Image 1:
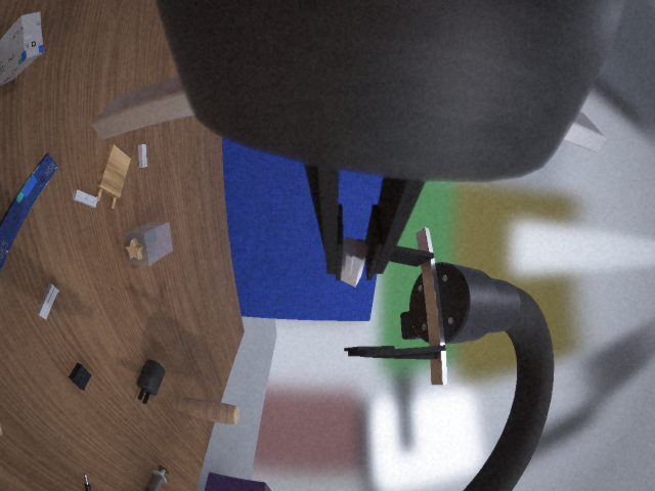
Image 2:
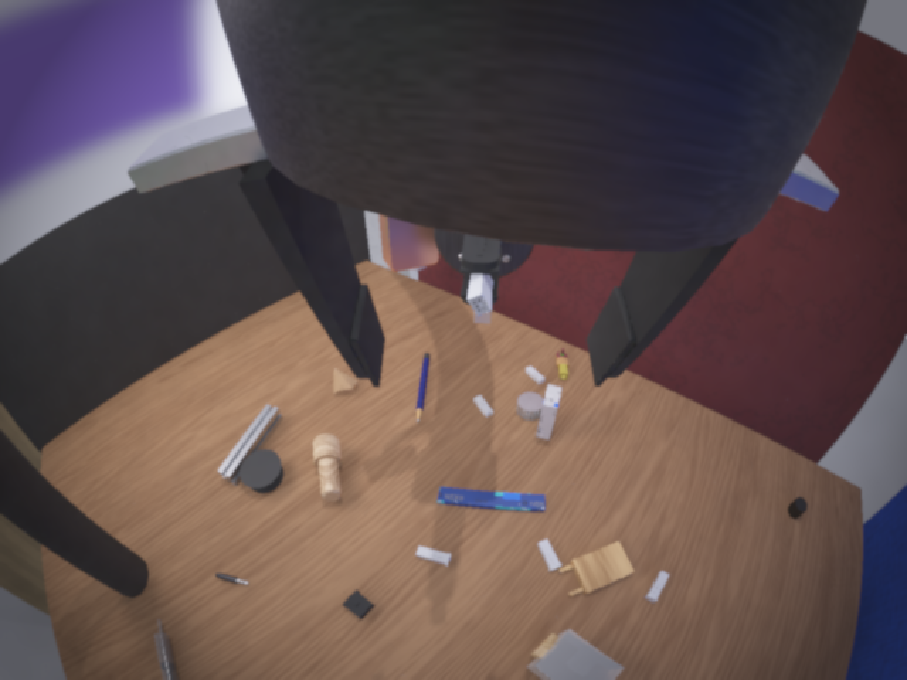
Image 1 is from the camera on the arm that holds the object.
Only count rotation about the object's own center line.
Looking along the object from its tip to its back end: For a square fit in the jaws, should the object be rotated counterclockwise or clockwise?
Clockwise
